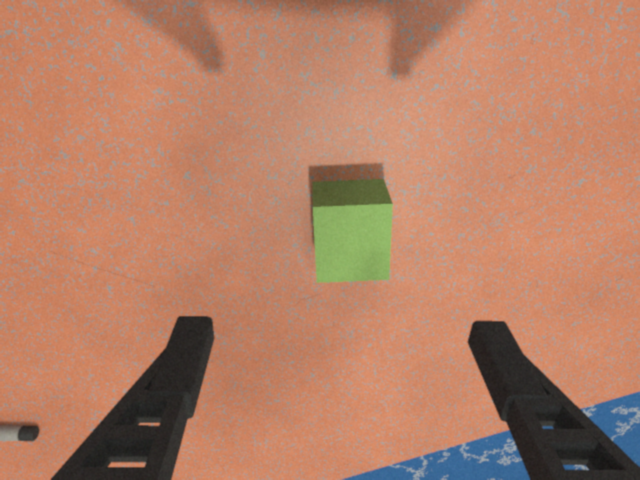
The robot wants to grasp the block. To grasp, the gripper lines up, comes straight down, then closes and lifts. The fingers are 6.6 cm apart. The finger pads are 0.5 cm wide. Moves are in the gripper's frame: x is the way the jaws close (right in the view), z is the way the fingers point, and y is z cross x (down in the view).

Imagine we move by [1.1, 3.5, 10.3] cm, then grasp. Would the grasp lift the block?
Yes

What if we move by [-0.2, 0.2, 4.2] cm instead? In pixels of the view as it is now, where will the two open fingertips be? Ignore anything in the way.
[232, 250] and [425, 254]

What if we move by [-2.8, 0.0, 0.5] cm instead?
[108, 314] and [359, 318]

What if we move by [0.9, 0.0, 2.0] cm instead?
[257, 282] and [479, 286]

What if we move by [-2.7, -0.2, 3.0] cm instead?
[144, 257] and [356, 261]

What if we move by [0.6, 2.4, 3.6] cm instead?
[257, 310] and [442, 313]

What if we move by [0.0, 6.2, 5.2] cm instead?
[248, 358] and [403, 360]

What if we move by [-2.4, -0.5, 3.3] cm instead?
[155, 242] and [366, 247]
